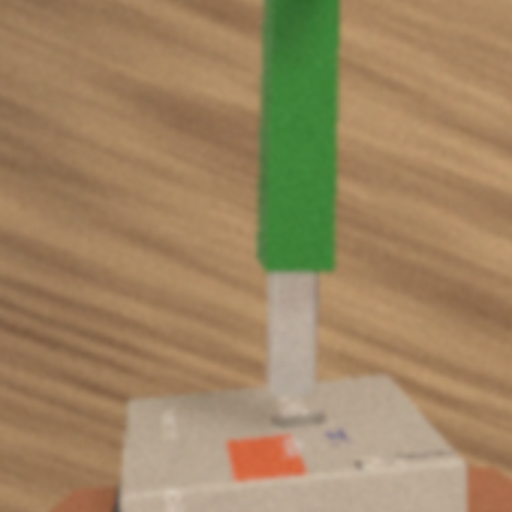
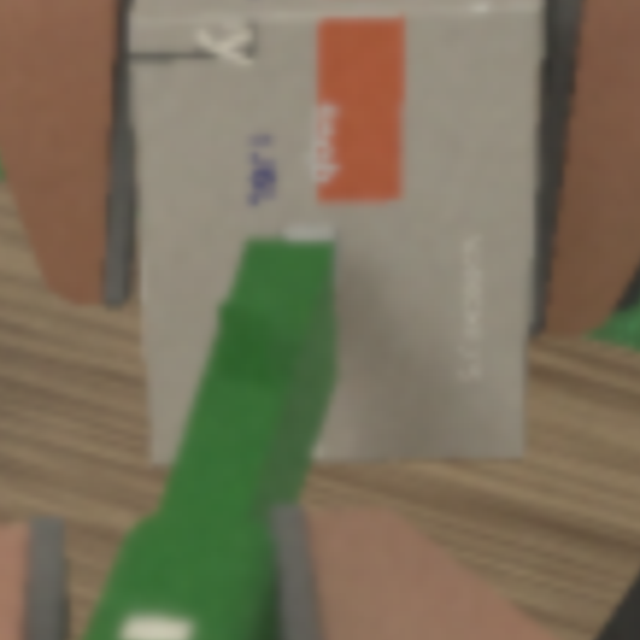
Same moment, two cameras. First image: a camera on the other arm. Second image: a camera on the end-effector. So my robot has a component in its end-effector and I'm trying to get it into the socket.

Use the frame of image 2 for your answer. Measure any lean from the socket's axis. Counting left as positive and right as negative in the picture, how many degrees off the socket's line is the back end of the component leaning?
6°

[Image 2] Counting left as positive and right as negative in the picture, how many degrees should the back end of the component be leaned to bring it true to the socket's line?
-6°

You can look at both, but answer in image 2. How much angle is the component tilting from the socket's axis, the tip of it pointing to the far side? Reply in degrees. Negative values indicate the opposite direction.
0

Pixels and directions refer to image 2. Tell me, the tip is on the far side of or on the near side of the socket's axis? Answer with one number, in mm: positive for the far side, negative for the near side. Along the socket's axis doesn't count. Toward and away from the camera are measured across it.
-2.2

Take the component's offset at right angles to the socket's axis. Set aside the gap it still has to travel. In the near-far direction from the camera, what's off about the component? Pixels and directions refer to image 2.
It's too near the camera.

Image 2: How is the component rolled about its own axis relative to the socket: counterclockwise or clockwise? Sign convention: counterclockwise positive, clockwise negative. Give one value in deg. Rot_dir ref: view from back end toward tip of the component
0
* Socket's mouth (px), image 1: (298, 419)
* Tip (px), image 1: (290, 390)
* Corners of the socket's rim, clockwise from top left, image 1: (271, 415), (320, 410), (327, 422), (276, 428)
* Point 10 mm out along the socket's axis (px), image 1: (290, 300)
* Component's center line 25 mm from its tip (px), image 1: (298, 57)
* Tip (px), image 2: (310, 255)
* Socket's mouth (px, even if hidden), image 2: (300, 271)
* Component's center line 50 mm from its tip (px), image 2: (188, 632)
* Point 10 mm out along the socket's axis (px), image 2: (297, 328)
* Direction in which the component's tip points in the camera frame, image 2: [0.19, -0.53, 0.82]
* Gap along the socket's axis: 3.0 mm
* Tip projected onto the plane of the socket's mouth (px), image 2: (311, 239)
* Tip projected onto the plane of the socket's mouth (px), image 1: (293, 426)

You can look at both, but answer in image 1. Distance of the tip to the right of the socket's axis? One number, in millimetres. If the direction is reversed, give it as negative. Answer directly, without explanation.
-0.5
